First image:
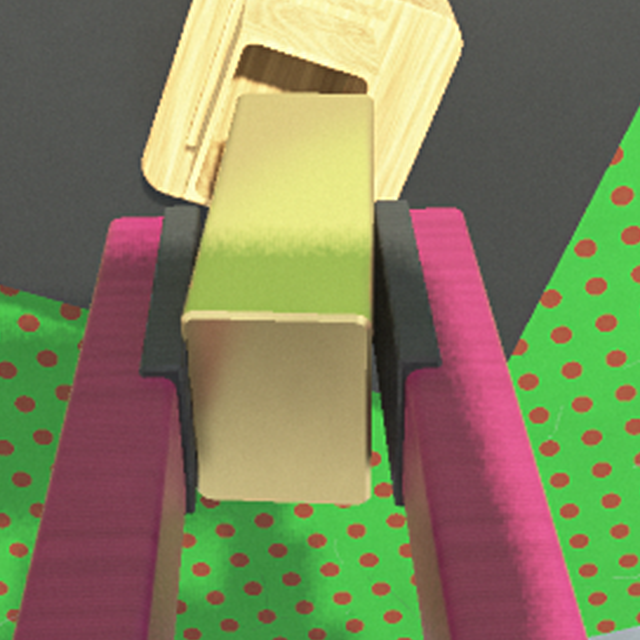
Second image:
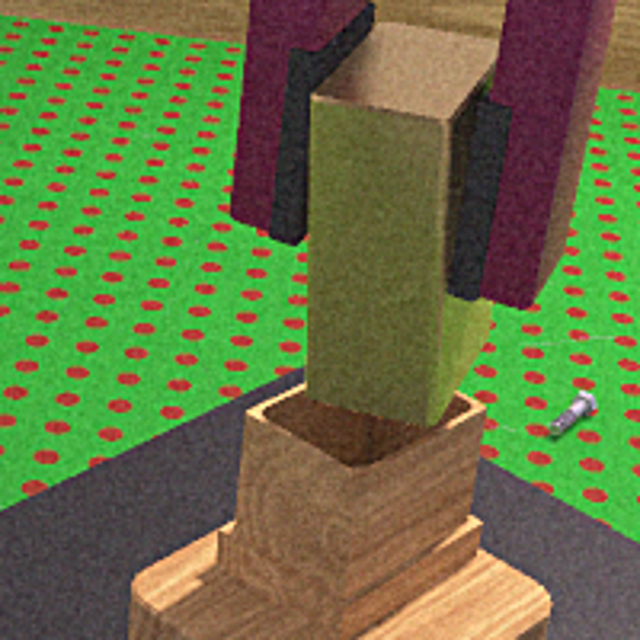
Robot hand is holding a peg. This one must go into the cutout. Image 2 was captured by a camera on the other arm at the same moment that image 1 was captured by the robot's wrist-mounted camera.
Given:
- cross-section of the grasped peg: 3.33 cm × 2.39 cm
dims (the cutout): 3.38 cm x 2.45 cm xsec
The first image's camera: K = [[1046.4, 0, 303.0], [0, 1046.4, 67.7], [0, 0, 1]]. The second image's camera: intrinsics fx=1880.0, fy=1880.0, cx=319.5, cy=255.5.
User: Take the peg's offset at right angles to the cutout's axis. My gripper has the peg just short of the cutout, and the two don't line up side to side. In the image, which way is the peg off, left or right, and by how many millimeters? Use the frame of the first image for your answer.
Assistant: Right, 5.3 mm
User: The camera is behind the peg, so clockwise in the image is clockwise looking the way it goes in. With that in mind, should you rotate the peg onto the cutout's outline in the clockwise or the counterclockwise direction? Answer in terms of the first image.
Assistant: Rotate it in the clockwise direction.
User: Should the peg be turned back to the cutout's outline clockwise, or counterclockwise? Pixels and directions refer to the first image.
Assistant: clockwise
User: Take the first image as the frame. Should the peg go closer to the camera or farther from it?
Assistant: Closer
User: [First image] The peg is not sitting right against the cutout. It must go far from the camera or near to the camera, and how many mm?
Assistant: Near to the camera, by 1.0 mm.
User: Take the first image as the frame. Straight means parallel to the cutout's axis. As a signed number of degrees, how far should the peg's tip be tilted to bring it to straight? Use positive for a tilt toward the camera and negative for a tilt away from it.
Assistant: -5°
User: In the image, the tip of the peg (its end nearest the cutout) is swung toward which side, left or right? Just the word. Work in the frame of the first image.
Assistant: right
